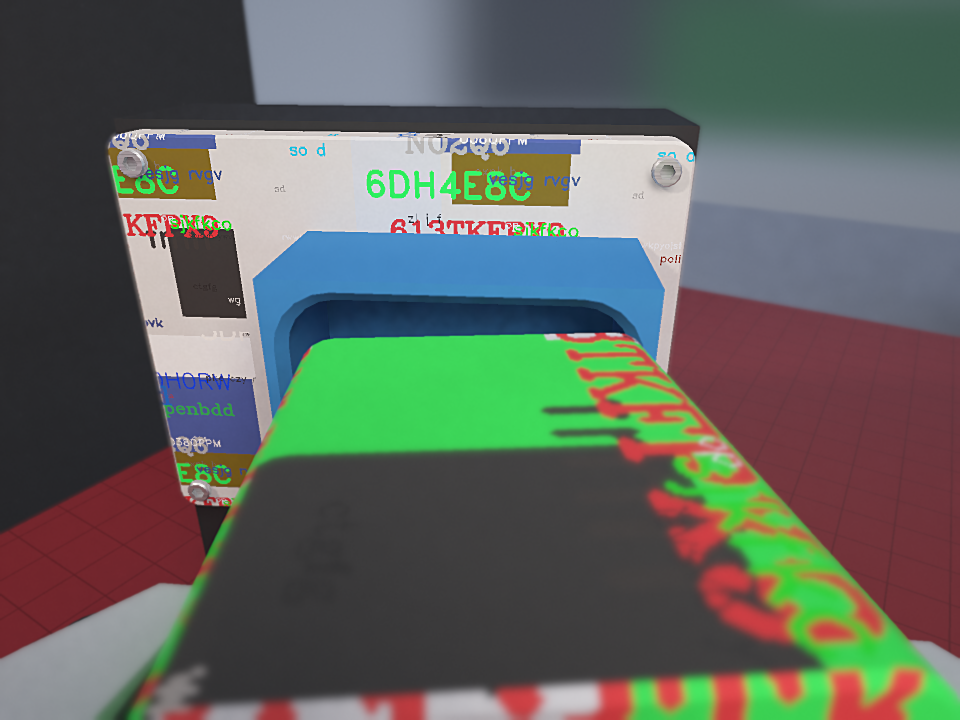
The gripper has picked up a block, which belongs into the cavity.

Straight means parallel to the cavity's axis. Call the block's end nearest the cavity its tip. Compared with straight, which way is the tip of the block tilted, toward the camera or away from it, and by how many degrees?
Away from the camera, 6°
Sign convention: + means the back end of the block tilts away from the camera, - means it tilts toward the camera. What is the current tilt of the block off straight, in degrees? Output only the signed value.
-6
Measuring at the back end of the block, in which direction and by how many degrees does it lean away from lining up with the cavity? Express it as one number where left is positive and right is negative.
-7°
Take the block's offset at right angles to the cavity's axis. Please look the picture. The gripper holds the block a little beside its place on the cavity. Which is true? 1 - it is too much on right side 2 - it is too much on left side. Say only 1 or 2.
1
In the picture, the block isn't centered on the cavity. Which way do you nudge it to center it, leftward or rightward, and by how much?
Leftward, 3.8 mm
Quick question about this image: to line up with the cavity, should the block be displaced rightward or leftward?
It should be displaced leftward.
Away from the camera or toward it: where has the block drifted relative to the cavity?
Toward it
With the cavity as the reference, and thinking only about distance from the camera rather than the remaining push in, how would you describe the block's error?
Closer to the camera than the target
